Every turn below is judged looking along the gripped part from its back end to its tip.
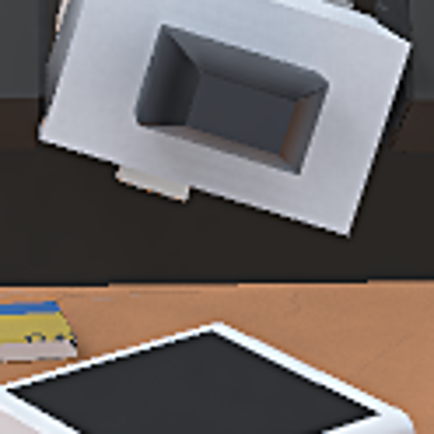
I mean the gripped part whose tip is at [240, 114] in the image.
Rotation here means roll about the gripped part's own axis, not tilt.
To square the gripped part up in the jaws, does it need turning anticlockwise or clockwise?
Clockwise
